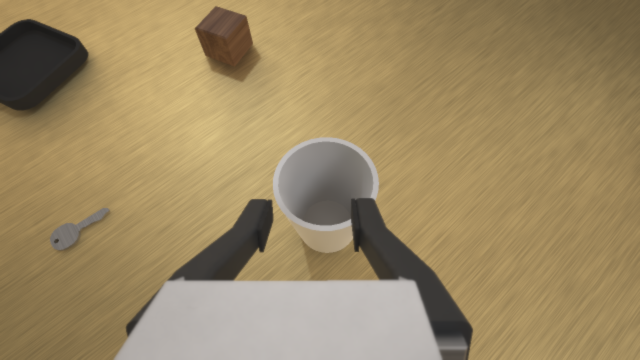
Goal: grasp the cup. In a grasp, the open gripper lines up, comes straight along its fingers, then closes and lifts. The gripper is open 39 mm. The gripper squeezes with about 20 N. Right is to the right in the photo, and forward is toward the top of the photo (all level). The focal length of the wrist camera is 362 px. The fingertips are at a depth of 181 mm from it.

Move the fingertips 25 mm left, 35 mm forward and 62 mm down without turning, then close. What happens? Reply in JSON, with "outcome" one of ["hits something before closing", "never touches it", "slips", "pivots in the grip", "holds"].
{"outcome": "hits something before closing"}

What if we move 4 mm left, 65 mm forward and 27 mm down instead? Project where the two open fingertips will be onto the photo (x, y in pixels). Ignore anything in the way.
[279, 135] and [339, 134]

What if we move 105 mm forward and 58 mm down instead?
[292, 115] and [342, 114]

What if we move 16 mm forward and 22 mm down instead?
[280, 199] and [348, 198]
